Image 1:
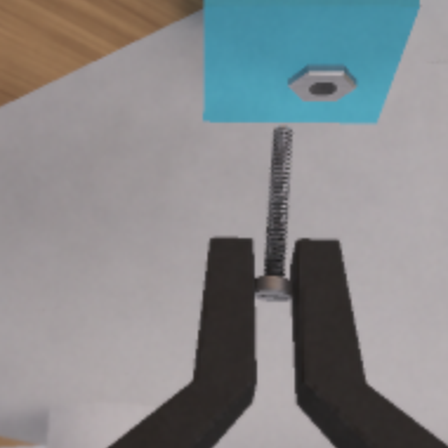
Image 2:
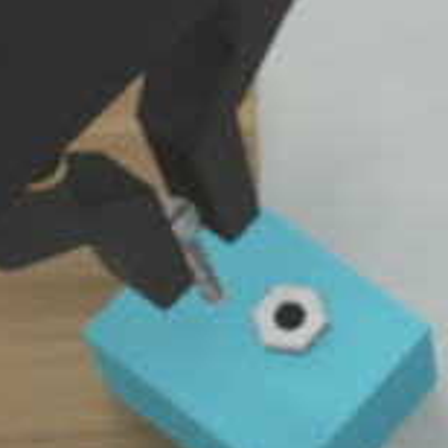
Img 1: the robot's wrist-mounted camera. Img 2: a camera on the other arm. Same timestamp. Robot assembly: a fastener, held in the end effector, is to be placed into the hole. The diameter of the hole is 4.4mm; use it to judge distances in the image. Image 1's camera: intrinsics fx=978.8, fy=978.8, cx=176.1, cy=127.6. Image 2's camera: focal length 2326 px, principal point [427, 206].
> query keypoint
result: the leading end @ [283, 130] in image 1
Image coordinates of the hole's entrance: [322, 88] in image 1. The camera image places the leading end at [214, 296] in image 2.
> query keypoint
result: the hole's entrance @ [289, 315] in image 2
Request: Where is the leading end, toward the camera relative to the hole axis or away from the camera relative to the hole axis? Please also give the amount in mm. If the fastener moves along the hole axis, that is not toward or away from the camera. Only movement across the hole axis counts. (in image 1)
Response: toward, 6 mm
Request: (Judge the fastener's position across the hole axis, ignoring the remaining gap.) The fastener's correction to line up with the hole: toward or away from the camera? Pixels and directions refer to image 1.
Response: Away
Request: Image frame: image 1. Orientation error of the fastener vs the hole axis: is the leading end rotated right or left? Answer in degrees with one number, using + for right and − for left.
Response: 5
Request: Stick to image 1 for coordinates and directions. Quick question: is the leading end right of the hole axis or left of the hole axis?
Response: left
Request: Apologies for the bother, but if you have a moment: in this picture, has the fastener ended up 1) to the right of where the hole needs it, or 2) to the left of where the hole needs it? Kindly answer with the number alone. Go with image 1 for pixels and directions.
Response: 2
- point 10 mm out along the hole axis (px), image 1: [325, 148]
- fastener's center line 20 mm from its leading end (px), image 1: [274, 263]
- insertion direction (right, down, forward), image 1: [0.02, -0.90, 0.44]
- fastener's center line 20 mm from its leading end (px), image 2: [183, 233]
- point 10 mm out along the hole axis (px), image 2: [281, 281]
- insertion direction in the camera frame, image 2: [0.06, 0.47, 0.88]
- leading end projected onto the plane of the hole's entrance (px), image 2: [224, 329]
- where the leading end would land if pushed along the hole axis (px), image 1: [281, 71]
